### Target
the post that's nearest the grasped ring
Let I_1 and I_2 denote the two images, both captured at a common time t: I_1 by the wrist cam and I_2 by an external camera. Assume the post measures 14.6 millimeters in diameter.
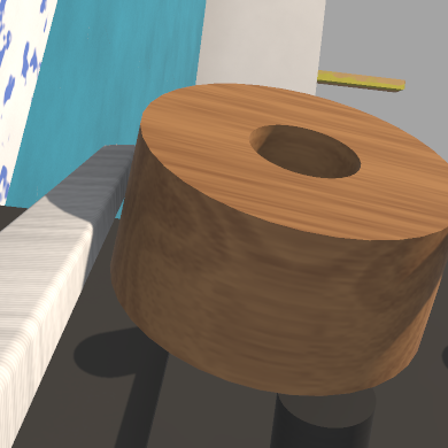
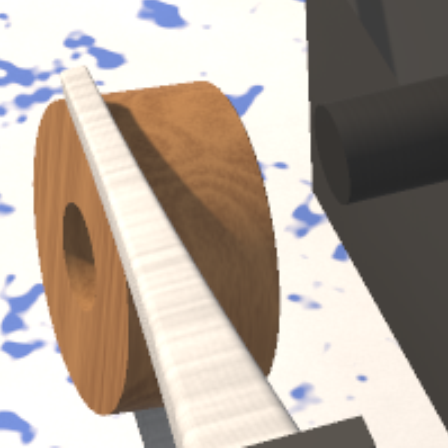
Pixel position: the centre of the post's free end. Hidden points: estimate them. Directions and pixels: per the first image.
(326, 393)

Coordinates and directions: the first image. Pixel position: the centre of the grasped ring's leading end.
(267, 287)

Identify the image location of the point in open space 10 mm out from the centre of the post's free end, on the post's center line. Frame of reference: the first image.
(335, 334)

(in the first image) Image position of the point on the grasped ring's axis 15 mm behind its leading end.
(293, 194)

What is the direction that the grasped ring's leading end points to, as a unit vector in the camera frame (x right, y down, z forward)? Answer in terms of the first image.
[-0.24, 0.93, 0.28]

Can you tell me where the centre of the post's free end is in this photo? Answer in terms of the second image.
(331, 154)

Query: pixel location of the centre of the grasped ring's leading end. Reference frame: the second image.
(225, 236)

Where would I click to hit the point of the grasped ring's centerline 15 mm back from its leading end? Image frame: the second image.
(124, 250)

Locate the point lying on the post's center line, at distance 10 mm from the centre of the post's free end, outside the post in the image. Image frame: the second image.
(264, 170)

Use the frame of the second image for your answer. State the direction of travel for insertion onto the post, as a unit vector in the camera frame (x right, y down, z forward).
[0.97, -0.21, 0.12]

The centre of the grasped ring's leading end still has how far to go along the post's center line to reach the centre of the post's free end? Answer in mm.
16 mm

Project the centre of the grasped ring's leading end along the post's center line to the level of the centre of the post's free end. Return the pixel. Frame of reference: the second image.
(333, 210)

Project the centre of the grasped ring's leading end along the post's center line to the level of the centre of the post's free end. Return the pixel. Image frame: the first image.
(255, 385)

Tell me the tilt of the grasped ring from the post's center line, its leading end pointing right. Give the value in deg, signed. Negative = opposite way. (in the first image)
-7
